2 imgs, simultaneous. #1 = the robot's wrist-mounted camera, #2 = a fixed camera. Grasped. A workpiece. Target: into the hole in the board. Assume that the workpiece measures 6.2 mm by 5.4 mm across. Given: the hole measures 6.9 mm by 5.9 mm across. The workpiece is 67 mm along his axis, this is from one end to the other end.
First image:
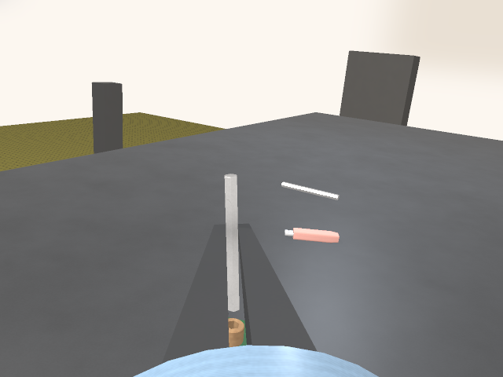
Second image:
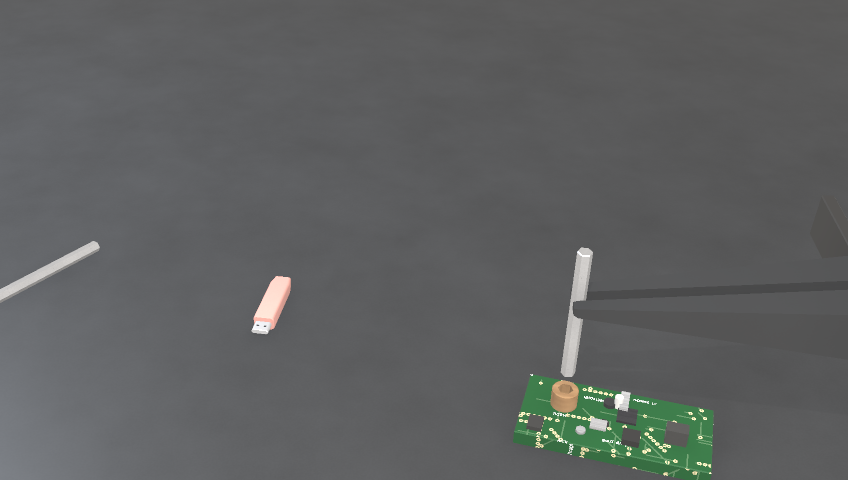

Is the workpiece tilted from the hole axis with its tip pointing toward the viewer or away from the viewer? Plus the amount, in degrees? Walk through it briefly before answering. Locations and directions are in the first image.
If it were straight, the workpiece would be seen about 56° from end-on
It's seen about 57° from end-on
Its top leans 57 - 56 = 1° away from the viewer, so its tip points toward the viewer
Answer: 1° toward
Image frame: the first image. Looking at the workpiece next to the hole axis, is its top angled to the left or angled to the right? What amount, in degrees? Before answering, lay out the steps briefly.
Tip at [233, 308]
50 mm back along its center line: [231, 211]
If it were straight, that would be at [241, 212]
The difference has a component of 10.2 px to the left
At about 2.24 px/mm, that's 10.2 / 2.24 = 4.6 mm
Its top leans asin(4.6 / 50) = 5° that way, so its tip points to the right
Answer: 5° left
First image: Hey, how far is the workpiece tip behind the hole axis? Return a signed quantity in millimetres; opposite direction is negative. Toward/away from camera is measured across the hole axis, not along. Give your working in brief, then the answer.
The first image: tip at [233, 308], hole at [232, 324]
The second image: tip at [567, 373], hole at [565, 388]
Let g be the gap along the axis, d the offset away from the first image's camera, and s the offset to the right in the first image
s ≈ -0.2 mm
In the first image it looks 7.3 mm out along the axis: 0.81 g + 0.58 d = 7.3
In the second image it looks 0.0 mm across the axis (right is positive): -0.99 d - 0.11 s = 0.0
Solving: g = 9.0 mm, d = 0.0 mm
Answer: 0.0
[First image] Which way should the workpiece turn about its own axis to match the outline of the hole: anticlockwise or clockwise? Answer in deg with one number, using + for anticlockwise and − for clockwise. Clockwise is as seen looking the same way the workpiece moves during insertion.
-14
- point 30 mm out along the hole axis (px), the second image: [573, 334]
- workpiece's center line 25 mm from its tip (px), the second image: [573, 330]
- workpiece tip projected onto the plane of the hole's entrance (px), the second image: [565, 389]
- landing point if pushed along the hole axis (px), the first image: [232, 324]
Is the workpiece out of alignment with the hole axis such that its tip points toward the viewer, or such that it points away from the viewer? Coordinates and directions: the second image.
away
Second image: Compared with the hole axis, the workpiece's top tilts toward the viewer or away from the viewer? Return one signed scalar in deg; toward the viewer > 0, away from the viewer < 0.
5
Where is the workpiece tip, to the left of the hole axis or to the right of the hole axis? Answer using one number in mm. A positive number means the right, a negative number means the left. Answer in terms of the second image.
0.0
